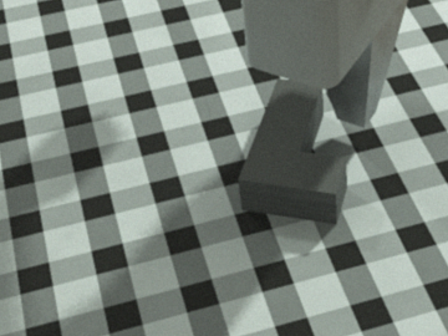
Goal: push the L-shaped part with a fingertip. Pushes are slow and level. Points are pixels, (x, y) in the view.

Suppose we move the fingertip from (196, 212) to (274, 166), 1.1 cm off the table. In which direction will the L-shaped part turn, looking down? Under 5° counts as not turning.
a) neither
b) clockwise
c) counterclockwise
c
